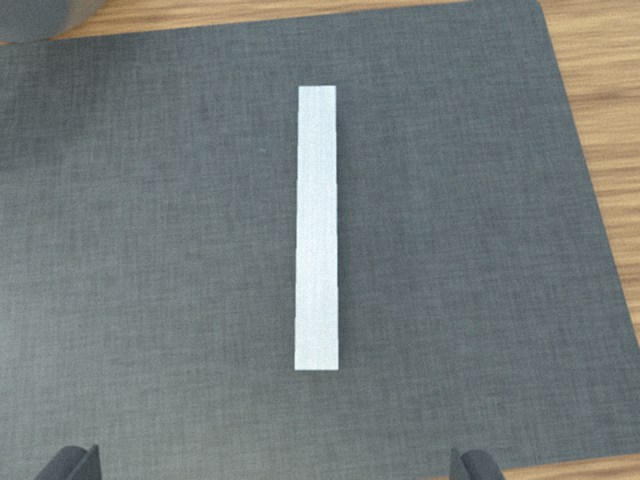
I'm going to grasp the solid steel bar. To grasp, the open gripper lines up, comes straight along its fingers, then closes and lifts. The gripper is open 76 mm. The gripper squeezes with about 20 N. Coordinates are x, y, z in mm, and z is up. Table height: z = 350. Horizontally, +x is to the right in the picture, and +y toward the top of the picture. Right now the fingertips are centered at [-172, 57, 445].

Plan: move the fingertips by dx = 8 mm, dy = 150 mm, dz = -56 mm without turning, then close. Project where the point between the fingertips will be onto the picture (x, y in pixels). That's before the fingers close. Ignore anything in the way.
[315, 59]

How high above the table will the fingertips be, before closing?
38 mm

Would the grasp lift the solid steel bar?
No.

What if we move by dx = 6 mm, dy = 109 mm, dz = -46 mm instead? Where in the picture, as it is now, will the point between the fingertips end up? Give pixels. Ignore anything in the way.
[311, 132]
